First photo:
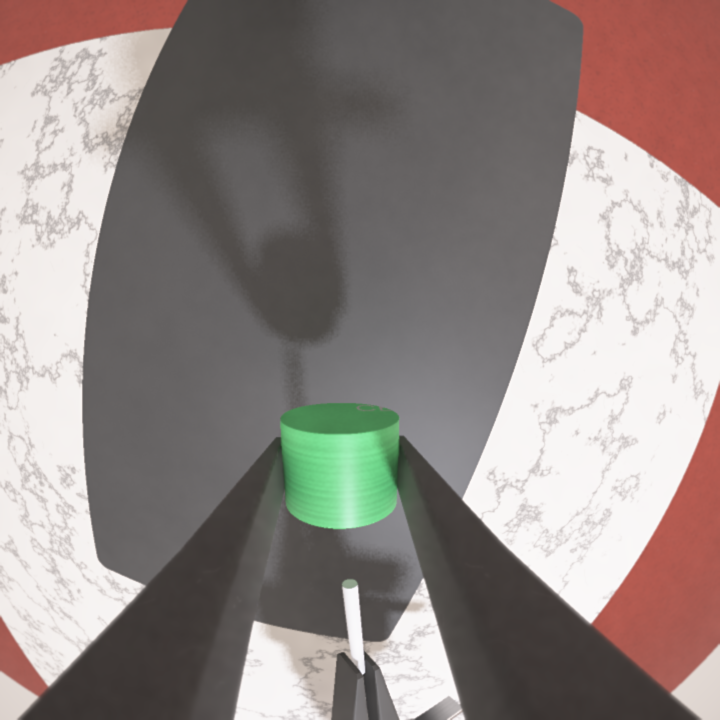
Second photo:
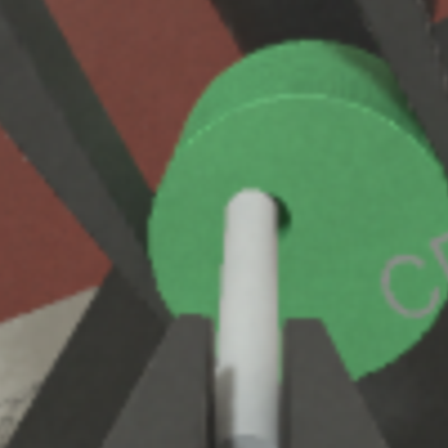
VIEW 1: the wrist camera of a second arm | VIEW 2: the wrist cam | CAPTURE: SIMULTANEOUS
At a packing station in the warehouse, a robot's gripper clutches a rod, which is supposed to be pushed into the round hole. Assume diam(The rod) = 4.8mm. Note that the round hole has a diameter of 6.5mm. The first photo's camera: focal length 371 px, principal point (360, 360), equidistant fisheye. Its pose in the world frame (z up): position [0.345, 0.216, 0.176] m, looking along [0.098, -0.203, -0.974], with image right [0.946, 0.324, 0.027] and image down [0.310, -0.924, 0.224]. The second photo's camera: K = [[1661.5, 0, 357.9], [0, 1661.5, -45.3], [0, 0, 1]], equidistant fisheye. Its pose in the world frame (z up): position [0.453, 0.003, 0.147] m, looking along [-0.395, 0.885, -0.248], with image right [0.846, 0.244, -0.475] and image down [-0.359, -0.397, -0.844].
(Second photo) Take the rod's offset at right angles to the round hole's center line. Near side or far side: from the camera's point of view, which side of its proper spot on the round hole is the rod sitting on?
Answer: Near side
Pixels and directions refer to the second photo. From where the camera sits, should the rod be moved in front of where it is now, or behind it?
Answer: behind
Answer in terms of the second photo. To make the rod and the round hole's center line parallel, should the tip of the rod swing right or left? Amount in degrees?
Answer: 3.8 deg right
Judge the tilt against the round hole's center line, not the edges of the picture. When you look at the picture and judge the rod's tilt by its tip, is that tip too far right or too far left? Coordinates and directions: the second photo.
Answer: The tip is too far left.
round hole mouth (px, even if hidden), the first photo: (332, 506)
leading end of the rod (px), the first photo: (349, 584)
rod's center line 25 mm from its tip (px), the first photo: (354, 631)
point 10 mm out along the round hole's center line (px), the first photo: (333, 533)
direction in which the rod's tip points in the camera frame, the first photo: [-0.05, -0.99, -0.15]
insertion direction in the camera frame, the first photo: [0.00, -0.99, -0.12]
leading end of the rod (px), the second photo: (251, 213)
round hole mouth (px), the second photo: (262, 220)
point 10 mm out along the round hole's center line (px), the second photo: (256, 250)
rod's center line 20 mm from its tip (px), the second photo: (249, 289)
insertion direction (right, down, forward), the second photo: [0.01, -0.17, 0.99]
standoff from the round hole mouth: 24.9 mm
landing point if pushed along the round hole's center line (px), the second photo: (267, 142)
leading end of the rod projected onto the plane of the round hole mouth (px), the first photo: (348, 519)
